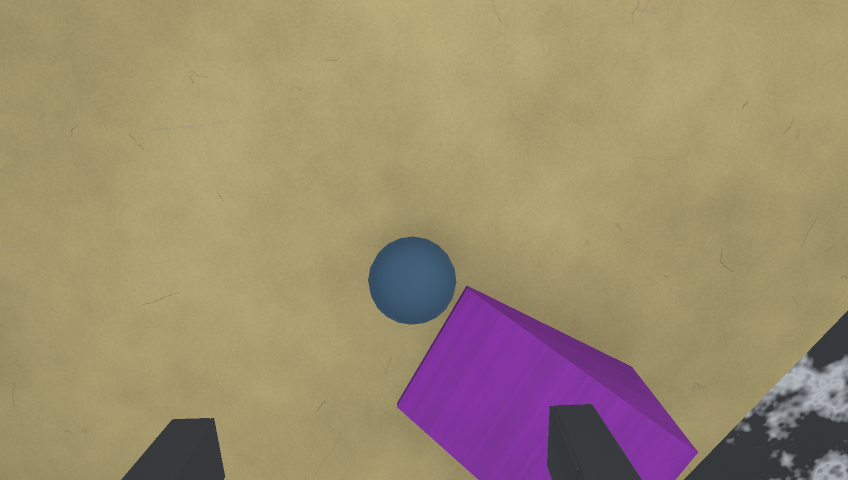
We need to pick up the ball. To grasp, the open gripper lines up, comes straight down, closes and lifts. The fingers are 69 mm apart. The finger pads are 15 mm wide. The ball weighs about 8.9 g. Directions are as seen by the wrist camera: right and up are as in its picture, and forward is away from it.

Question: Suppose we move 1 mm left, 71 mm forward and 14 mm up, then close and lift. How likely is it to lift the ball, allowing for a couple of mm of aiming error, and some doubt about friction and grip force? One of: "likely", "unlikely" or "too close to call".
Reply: too close to call
